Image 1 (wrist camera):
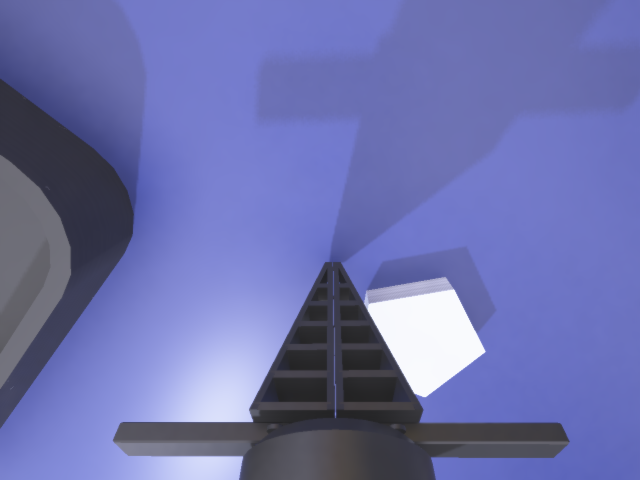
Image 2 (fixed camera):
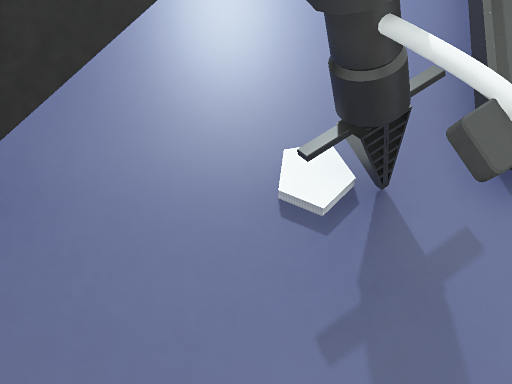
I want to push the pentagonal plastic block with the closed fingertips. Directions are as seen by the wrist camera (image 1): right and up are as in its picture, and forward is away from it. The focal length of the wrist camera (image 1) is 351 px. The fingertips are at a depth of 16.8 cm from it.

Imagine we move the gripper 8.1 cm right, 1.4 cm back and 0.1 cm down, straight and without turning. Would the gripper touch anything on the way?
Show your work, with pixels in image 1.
Path of the gripper's tip: [332, 267] to [518, 273]
Height above the table: 0.5 cm to 1.6 cm
Nothing is in the way.
Answer: No.
